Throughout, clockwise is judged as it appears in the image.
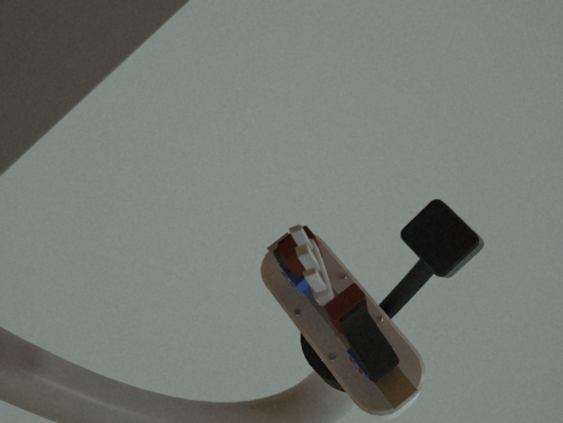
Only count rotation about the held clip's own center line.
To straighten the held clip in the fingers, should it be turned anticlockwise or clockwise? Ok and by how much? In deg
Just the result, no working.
Anticlockwise, 20°

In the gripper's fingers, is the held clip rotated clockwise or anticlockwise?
Clockwise
